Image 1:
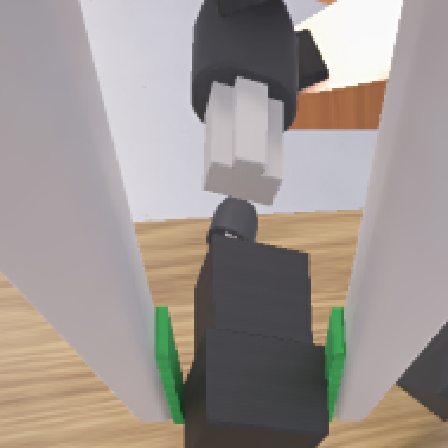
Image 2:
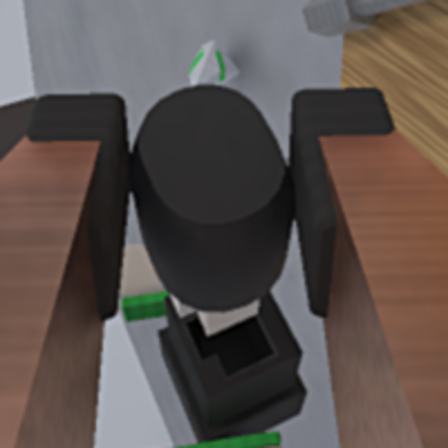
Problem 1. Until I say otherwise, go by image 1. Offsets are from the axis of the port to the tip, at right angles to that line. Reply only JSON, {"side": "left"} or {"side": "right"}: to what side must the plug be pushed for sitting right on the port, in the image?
{"side": "right"}
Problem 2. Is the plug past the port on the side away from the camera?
No
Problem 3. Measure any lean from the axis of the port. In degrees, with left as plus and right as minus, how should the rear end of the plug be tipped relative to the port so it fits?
+2.2°
